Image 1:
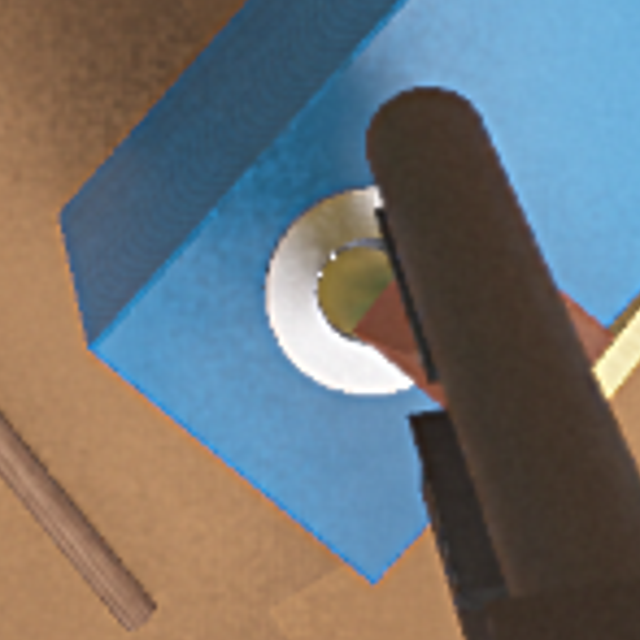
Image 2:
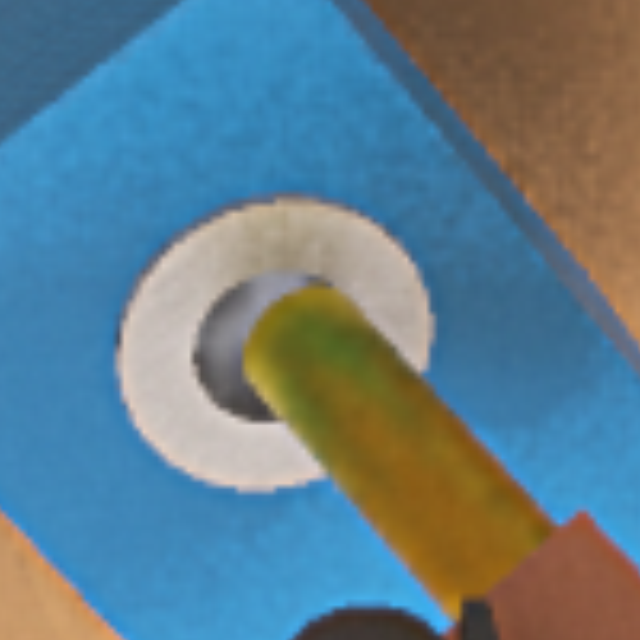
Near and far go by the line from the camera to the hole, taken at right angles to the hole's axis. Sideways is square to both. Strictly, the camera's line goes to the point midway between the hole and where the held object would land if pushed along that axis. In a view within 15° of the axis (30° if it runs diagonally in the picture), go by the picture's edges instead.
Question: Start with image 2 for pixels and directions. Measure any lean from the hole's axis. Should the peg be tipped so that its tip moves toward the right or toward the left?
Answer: Its tip should move toward the right.
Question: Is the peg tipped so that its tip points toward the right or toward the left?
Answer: Its tip points toward the left.
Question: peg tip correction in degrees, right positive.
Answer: 8.8
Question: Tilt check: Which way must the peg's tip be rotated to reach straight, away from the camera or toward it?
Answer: The tip must be rotated 10.3° away from the camera.
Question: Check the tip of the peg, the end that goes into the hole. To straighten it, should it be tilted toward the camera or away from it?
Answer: Away from it
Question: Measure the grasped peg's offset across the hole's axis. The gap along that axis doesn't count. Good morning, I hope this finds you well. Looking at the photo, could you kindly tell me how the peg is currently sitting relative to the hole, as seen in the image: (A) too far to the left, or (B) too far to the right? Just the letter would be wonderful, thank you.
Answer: B
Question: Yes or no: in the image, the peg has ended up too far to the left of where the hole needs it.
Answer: No
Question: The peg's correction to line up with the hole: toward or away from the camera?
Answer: Away
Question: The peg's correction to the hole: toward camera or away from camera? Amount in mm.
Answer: Away from camera, 1 mm.
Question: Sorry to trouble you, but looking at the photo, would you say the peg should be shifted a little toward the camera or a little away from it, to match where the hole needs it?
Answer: away
